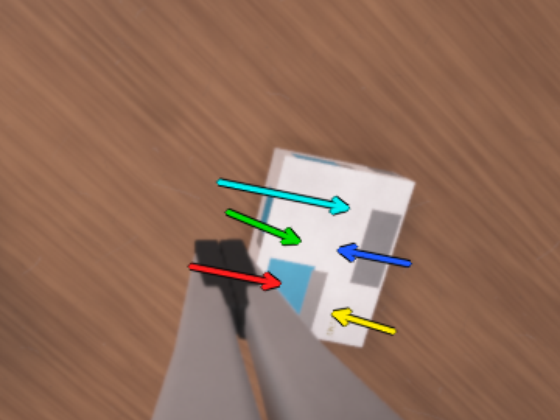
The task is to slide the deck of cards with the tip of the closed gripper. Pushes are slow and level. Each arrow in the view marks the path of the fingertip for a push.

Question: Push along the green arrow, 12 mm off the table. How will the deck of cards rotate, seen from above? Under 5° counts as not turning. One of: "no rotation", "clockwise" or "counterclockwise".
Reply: no rotation
